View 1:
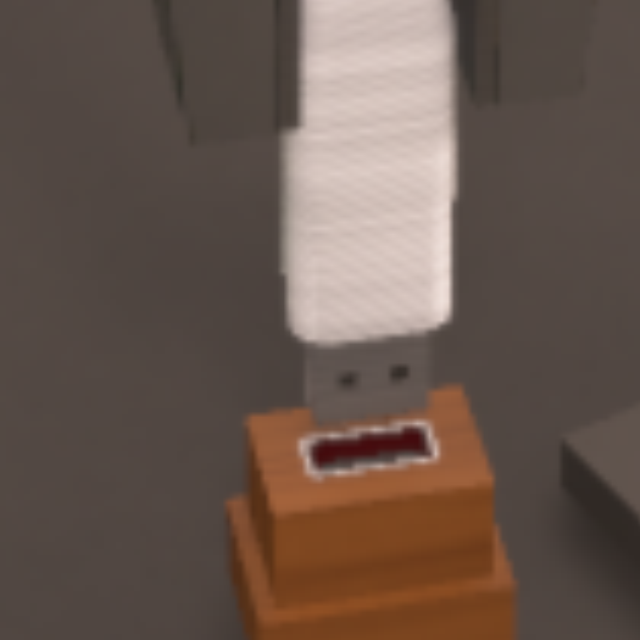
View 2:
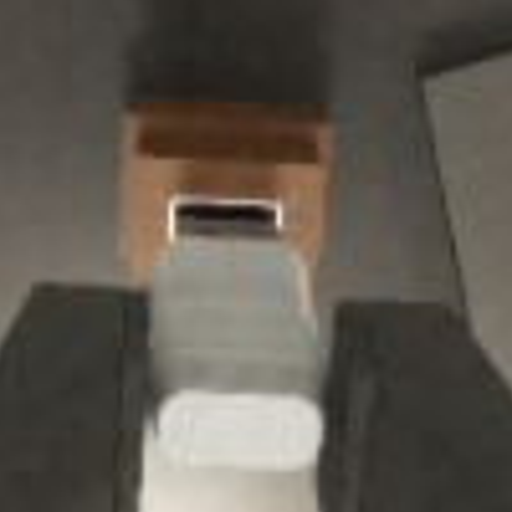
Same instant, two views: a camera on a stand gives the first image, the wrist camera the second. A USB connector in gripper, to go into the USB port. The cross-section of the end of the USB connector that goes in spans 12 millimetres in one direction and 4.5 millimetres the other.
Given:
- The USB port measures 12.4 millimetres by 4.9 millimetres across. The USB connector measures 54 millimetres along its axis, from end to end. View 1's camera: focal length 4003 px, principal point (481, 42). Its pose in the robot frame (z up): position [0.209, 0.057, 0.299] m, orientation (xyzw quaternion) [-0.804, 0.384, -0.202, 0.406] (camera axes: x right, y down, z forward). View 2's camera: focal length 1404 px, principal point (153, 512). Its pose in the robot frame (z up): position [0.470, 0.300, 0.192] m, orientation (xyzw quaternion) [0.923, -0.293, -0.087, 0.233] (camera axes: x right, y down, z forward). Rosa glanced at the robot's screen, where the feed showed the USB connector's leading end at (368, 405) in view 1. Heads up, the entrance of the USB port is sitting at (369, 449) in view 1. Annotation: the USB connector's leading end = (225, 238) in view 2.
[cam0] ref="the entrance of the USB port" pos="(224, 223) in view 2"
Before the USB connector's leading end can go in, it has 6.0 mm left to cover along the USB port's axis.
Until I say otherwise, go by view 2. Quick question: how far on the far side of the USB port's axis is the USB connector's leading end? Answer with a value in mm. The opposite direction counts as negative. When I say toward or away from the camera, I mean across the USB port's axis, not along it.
0.0
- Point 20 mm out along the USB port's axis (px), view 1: (368, 299)
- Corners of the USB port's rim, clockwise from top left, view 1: (305, 442), (423, 425), (433, 456), (314, 474)
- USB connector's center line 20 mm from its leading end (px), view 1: (368, 252)
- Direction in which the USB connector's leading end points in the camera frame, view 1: [-0.01, 0.81, 0.59]
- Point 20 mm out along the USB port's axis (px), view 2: (228, 277)
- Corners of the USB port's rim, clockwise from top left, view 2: (175, 201), (276, 206), (273, 245), (173, 240)
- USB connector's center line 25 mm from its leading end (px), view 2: (230, 312)
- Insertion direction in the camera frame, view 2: [0.02, -0.48, 0.88]
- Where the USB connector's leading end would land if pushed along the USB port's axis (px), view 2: (224, 223)
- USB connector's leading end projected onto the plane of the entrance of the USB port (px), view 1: (368, 449)
